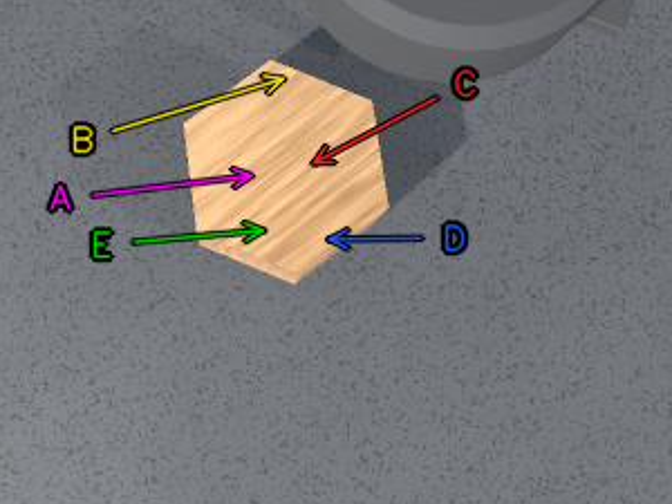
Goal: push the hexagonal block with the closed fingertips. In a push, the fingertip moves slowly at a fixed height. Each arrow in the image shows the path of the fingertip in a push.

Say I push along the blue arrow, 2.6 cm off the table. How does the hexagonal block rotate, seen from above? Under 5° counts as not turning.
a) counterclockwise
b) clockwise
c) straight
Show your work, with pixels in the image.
The push goes from (421, 238) to (329, 239).
In the image, it goes mostly left.
The center of mass is at (282, 175). Projected to the push's height, it's at (284, 169).
The push's line passes below the center of mass.
Pushing left, below the center of mass, turns it clockwise.
Answer: b
